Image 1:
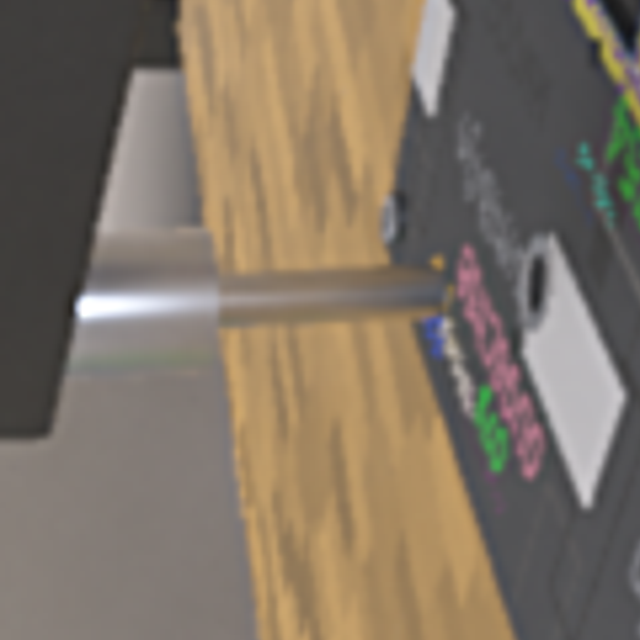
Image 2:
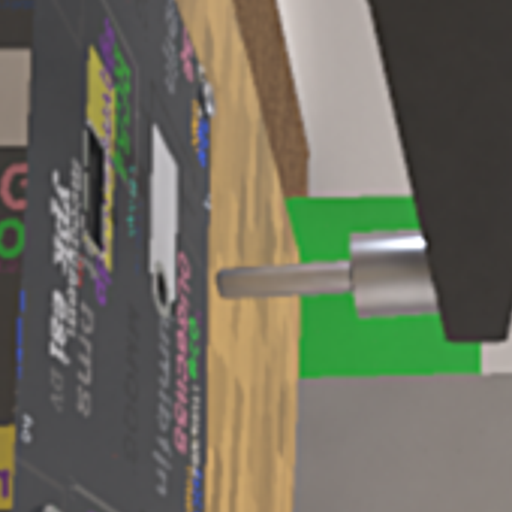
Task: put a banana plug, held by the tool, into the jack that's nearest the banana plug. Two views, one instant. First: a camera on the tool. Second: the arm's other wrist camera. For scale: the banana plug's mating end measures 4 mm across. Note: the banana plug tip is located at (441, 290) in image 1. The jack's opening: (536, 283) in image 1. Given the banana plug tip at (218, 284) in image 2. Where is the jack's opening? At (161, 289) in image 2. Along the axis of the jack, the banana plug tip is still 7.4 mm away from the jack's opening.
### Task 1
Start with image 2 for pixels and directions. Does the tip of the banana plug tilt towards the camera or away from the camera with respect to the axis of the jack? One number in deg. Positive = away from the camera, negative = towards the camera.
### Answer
-1

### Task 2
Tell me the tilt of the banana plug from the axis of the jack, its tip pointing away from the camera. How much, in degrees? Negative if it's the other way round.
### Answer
-1

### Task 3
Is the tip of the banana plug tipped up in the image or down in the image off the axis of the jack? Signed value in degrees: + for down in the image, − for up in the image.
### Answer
2

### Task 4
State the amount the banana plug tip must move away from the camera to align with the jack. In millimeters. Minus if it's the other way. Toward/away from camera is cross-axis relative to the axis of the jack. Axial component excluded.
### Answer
0
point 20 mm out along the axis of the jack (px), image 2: (314, 285)
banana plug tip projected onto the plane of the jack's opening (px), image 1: (538, 288)
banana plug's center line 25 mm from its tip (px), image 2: (408, 273)
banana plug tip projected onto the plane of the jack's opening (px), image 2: (161, 285)
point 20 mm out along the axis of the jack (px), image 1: (275, 288)

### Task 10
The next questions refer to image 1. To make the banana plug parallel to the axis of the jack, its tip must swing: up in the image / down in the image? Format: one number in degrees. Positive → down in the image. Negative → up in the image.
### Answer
2

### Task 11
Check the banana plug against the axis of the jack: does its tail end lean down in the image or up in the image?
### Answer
down
